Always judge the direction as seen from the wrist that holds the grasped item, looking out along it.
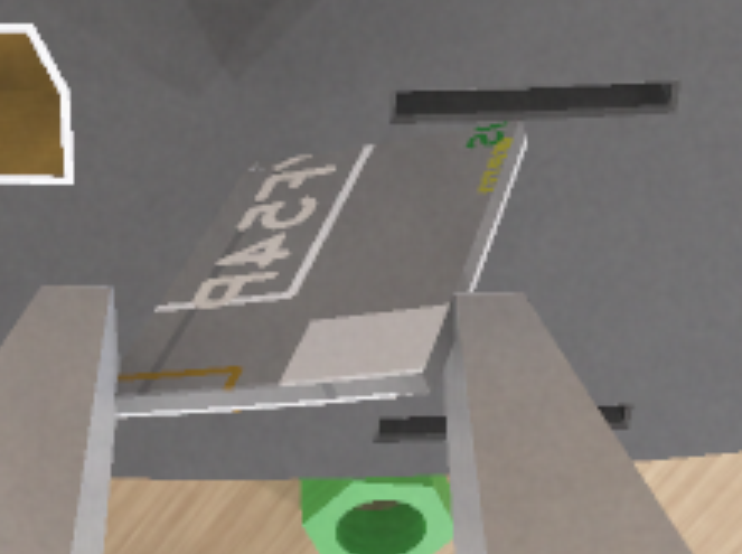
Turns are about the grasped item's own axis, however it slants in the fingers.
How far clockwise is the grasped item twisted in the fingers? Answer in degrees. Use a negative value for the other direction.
-22
